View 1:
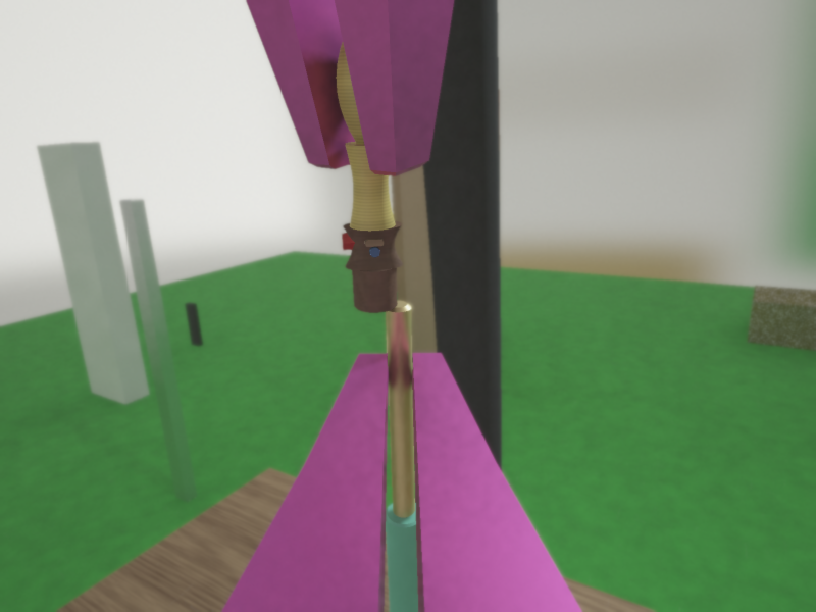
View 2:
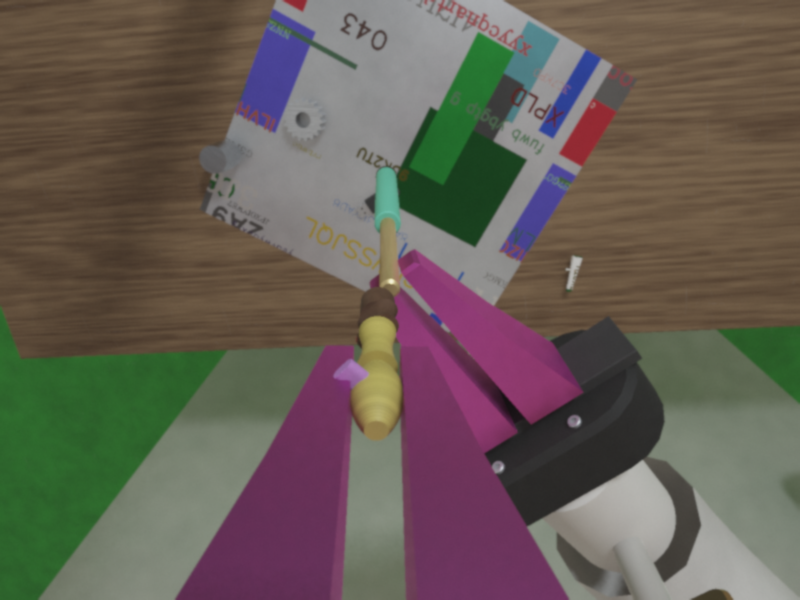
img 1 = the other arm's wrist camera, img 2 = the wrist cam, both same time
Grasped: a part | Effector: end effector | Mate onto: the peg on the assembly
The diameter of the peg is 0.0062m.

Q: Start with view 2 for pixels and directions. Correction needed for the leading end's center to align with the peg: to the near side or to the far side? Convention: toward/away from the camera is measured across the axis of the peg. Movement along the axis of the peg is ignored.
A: Near side
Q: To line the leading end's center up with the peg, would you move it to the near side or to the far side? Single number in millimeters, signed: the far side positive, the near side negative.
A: -3.9
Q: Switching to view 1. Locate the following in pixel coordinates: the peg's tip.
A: [398, 304]
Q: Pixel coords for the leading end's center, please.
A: [375, 305]
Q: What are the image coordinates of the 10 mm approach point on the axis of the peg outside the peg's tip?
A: [396, 263]
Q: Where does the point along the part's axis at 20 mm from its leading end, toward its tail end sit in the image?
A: [372, 221]
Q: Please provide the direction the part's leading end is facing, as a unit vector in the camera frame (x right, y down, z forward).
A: [0.02, 0.93, 0.38]
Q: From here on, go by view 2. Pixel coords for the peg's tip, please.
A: [389, 290]
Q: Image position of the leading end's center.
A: [377, 301]
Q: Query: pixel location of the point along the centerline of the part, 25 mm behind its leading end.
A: [377, 343]
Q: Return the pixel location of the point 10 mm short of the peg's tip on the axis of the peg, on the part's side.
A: [390, 304]
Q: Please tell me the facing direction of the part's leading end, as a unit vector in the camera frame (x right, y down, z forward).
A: [-0.03, -0.44, 0.90]
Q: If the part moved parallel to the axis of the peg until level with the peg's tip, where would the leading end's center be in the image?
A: [377, 301]
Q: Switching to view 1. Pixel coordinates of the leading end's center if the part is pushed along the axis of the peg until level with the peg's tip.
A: [375, 305]
